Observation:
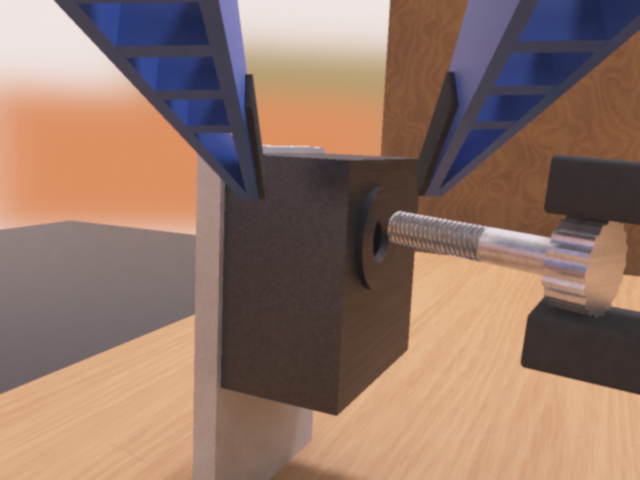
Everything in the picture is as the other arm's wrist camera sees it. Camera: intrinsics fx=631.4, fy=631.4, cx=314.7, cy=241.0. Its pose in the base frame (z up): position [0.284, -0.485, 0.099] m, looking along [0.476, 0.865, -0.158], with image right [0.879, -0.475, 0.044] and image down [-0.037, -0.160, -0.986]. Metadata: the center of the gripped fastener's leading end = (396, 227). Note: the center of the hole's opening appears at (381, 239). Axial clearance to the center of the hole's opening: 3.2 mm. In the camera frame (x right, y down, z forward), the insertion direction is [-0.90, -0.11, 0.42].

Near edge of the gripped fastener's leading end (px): (387, 225)
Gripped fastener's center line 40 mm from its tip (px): (556, 258)
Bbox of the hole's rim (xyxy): [375, 221, 387, 257]
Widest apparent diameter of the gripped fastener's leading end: 32 px
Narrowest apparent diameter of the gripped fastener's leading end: 19 px
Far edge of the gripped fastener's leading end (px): (406, 228)
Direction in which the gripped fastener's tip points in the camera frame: [-0.69, -0.17, 0.70]
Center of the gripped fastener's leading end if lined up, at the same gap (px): (393, 240)
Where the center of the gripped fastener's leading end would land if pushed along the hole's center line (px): (384, 225)

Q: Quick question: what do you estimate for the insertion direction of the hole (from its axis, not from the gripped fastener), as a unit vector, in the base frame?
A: [-0.59, 0.81, 0.00]

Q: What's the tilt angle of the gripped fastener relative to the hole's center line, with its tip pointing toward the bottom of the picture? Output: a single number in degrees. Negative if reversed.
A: -5

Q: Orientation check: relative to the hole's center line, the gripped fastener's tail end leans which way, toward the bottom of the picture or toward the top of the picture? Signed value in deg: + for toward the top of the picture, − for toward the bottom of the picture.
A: -5

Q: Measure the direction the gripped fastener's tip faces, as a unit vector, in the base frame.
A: [-0.27, 0.96, 0.03]

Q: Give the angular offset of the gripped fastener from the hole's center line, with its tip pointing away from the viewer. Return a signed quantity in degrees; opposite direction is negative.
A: +20

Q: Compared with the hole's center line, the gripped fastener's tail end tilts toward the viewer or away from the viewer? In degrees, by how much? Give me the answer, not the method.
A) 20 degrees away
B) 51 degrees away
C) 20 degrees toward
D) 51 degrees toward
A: C

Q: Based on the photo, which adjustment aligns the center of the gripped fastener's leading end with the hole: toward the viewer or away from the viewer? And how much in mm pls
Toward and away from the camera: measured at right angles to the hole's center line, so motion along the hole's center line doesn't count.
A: Toward, 1.2 mm

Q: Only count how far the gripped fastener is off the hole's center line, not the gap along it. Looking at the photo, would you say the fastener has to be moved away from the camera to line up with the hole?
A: No
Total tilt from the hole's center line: 20 degrees
